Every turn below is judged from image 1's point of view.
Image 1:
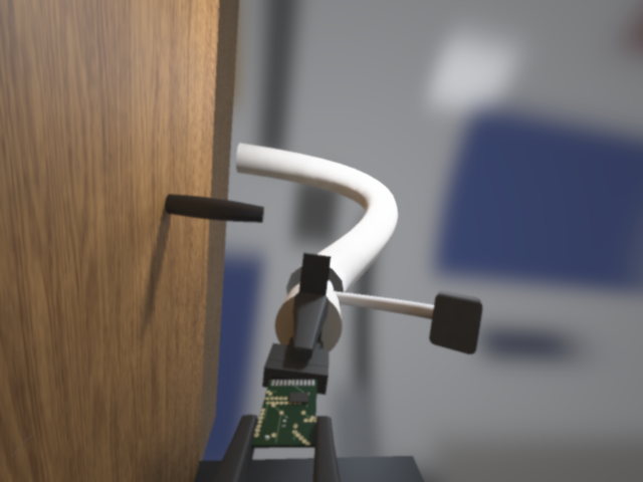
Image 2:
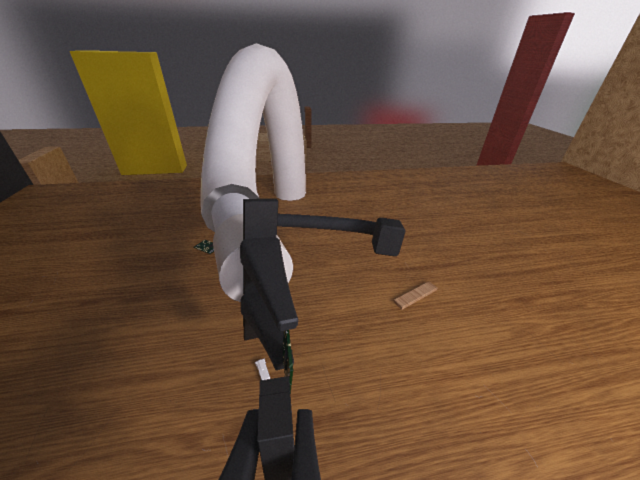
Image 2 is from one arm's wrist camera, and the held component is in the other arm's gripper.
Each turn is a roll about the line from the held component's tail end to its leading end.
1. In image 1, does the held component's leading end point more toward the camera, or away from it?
Away
